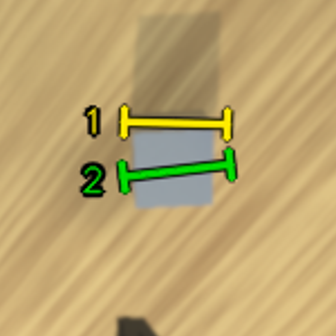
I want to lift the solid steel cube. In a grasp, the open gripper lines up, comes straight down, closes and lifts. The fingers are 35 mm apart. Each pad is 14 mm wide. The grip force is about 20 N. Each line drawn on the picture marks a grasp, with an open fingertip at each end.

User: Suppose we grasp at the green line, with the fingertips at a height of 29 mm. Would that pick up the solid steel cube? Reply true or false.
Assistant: false
